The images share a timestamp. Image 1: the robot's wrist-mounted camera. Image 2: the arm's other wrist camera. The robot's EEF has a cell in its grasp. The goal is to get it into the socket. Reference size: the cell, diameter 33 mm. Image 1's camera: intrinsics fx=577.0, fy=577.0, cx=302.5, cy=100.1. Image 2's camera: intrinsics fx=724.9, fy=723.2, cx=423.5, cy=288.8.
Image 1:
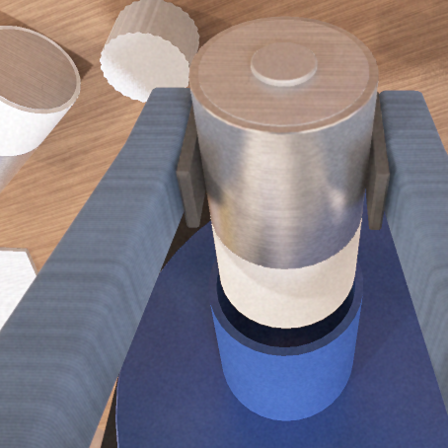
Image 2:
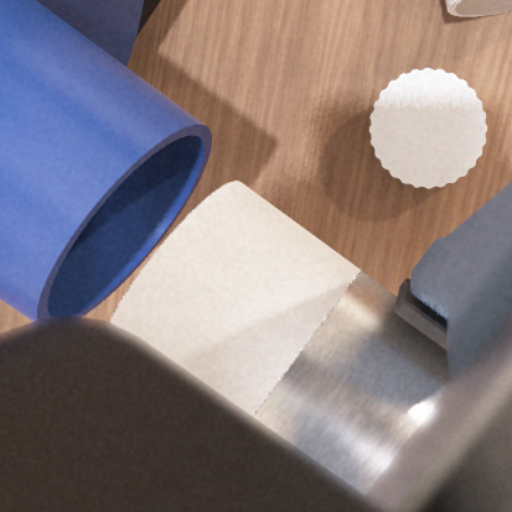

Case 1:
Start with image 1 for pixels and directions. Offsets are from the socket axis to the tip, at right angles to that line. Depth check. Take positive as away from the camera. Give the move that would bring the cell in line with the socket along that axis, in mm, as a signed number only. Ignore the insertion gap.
+1.3
